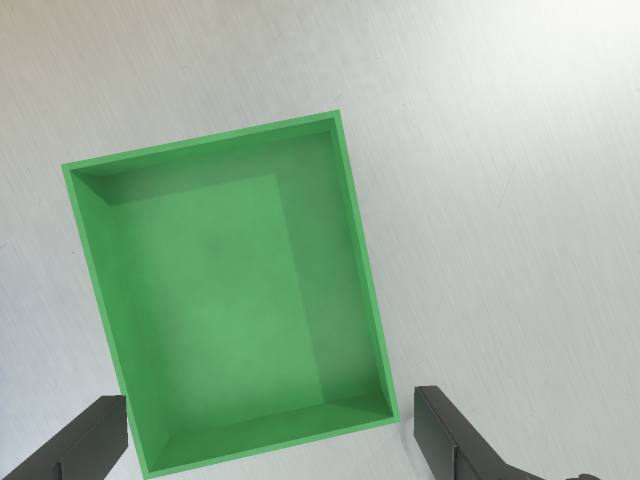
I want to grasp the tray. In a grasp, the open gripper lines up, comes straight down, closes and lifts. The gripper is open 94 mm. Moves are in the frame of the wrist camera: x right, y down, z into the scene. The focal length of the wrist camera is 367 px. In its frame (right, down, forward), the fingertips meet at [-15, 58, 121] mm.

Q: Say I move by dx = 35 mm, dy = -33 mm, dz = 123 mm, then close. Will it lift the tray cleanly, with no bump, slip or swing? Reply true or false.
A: true
